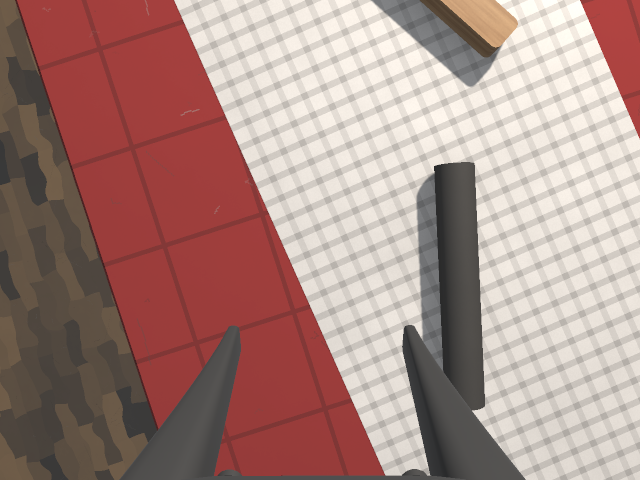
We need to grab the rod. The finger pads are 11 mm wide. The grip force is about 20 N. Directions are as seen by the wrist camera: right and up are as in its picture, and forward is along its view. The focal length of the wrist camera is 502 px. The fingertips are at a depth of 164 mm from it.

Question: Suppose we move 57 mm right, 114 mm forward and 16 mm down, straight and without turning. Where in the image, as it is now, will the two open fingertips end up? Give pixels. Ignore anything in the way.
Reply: [376, 326] and [472, 326]

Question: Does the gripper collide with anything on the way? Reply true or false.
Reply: true
